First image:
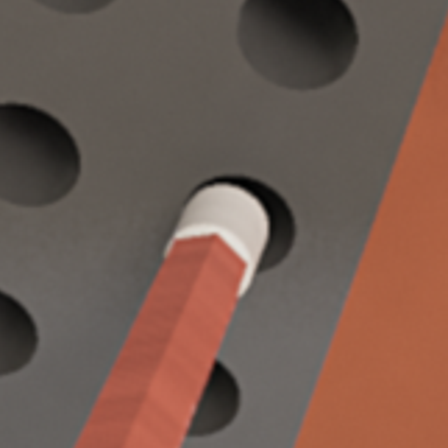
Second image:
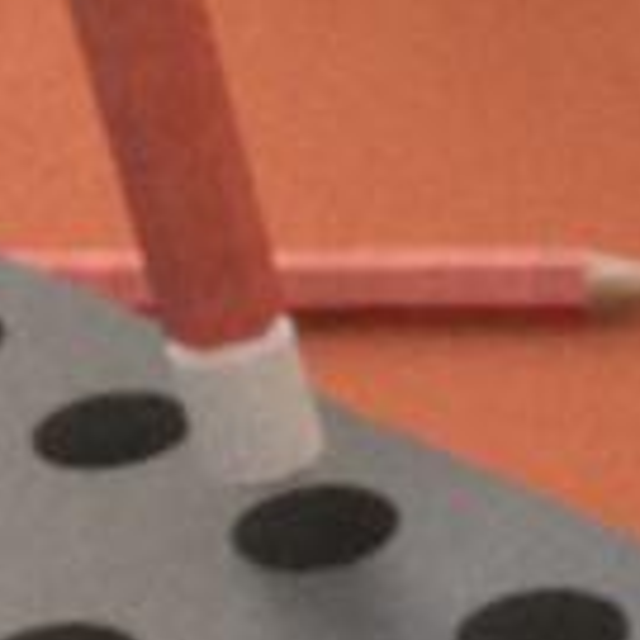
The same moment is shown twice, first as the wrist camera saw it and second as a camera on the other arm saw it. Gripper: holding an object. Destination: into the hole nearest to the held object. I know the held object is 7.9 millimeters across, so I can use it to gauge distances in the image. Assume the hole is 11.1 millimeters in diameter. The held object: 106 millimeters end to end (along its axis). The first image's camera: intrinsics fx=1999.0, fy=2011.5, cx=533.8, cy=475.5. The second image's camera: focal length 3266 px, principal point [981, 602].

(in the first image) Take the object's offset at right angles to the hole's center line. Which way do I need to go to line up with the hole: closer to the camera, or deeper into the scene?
Deeper into the scene.

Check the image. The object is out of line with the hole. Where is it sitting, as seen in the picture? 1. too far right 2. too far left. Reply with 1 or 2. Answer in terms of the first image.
2

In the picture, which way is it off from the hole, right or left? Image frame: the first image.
left

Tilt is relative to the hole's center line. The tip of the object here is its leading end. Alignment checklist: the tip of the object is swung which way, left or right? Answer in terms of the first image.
right

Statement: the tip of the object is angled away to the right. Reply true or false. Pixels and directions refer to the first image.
true

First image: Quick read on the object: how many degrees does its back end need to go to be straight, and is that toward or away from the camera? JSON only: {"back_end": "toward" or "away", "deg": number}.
{"back_end": "away", "deg": 5.9}
